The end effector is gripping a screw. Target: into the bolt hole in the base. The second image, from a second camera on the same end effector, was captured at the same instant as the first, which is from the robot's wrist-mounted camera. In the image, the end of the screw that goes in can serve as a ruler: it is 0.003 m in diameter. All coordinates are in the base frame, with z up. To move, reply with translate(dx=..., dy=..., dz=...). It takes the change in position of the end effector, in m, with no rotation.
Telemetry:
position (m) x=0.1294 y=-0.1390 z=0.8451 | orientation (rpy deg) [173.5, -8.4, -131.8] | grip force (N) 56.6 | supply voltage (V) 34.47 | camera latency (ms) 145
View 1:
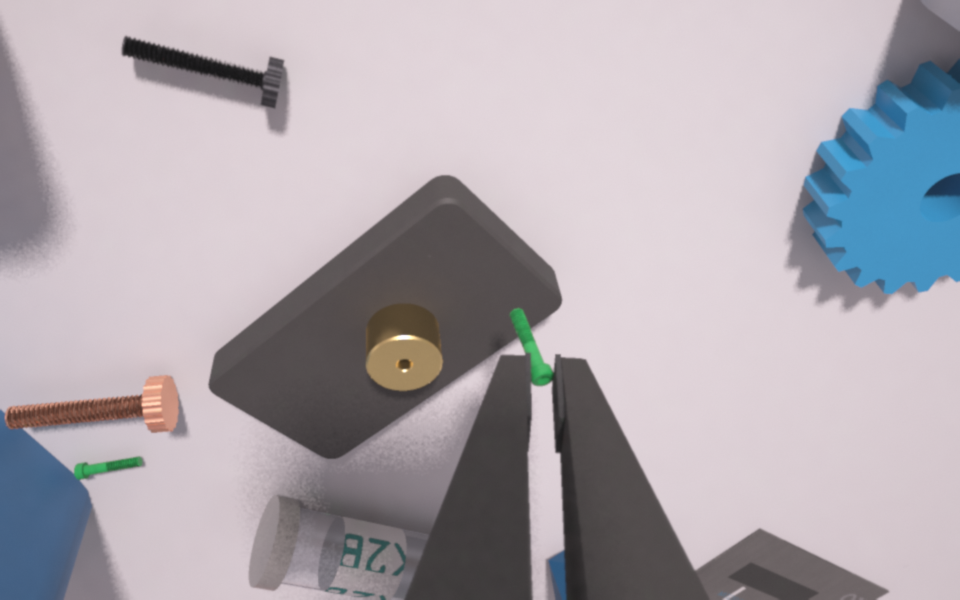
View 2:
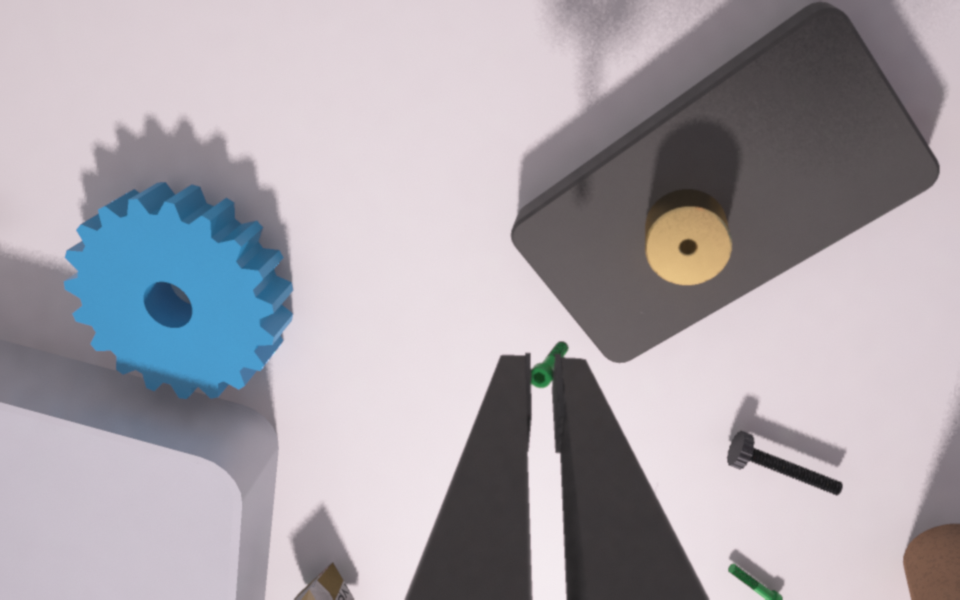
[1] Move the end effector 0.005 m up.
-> translate(dx=0.0000, dy=0.0000, dz=0.0050)
